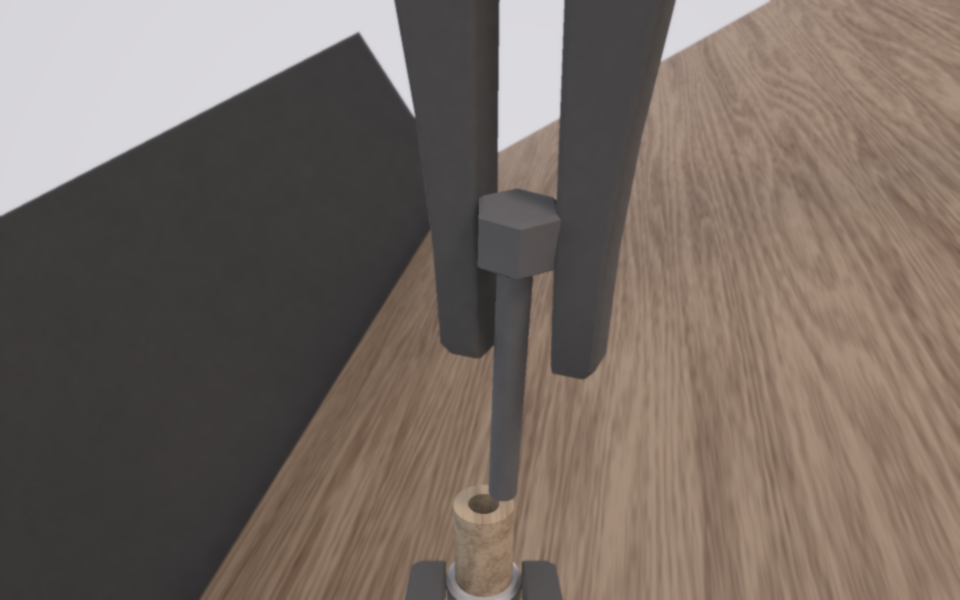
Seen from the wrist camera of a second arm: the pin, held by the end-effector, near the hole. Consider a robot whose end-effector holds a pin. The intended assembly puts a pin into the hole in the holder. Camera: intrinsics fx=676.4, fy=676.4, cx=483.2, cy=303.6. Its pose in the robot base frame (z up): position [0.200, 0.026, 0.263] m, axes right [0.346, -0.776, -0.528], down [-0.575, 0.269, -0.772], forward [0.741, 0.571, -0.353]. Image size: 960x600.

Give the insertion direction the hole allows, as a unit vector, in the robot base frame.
[-0.26, 0.46, -0.85]
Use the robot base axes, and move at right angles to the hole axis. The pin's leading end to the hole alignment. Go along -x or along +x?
+x
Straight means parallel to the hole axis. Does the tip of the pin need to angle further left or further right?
Further right
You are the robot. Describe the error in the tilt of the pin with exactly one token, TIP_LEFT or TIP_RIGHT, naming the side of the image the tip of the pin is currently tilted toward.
TIP_LEFT
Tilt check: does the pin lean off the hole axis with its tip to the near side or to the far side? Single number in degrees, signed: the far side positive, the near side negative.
12
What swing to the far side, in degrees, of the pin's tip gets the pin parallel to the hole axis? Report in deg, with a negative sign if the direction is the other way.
-12
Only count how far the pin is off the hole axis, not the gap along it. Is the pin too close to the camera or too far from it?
Too close
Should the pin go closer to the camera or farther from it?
Farther
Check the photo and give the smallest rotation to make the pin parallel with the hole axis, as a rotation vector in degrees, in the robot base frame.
[-5, 8, 6]
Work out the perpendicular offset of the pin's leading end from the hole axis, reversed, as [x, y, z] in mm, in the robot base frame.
[1.6, 3.6, 1.5]
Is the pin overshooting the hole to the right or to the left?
right
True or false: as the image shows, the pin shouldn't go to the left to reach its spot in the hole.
False
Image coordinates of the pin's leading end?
(502, 490)
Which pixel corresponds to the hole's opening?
(483, 503)
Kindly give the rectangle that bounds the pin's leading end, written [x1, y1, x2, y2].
[488, 479, 517, 501]
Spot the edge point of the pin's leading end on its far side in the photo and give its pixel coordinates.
(502, 479)
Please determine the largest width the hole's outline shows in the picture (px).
31 px
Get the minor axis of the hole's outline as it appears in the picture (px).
20 px
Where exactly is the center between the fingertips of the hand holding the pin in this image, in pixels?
(521, 357)
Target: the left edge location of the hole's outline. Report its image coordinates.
(467, 503)
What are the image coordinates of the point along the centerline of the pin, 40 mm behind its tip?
(515, 269)
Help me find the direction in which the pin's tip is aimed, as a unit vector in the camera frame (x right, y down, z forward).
[-0.02, 0.84, 0.55]
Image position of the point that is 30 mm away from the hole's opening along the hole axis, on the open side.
(483, 336)
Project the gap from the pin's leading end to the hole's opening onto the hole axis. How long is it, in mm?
4.9 mm
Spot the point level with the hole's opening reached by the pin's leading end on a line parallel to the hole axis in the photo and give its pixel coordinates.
(502, 515)
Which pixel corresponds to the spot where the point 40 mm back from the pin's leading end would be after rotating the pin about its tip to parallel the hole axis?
(505, 244)
